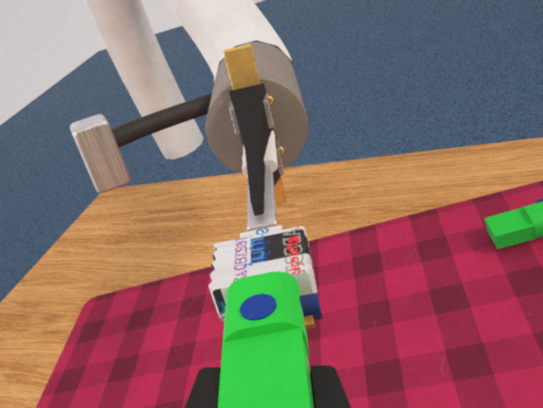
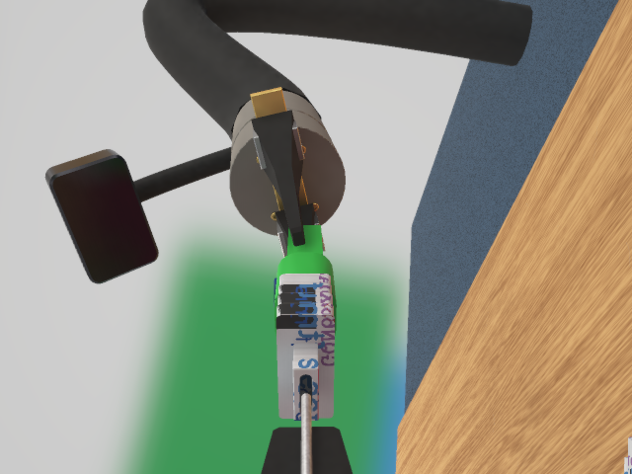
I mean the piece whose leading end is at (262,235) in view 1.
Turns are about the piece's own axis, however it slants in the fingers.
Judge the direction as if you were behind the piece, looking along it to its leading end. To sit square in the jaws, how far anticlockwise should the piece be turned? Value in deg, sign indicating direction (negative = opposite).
-12
